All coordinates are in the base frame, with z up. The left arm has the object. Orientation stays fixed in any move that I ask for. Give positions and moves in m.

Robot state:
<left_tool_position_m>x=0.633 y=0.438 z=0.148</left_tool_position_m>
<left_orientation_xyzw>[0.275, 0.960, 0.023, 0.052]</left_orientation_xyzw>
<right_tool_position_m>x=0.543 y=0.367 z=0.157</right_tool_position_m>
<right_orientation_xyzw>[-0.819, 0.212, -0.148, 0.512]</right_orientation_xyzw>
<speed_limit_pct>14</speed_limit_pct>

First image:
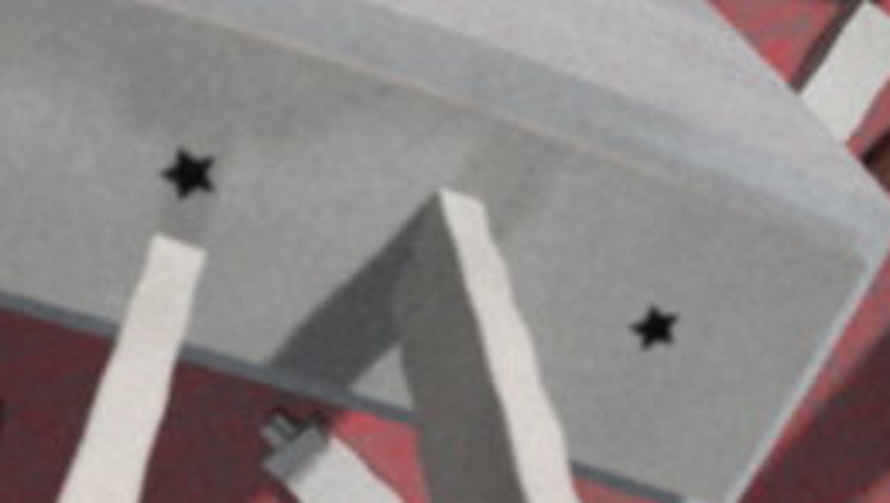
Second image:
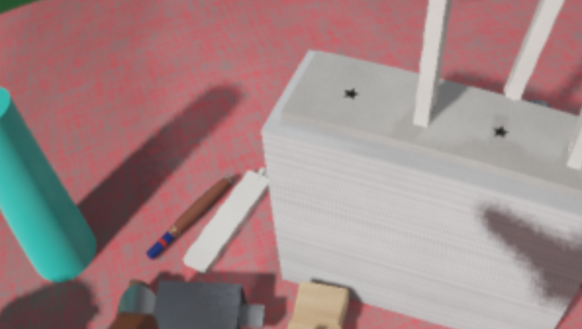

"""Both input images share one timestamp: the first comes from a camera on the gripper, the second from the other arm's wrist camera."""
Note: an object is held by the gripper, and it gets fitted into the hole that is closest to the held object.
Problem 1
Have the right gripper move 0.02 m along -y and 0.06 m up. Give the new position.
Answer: x=0.543 y=0.347 z=0.217
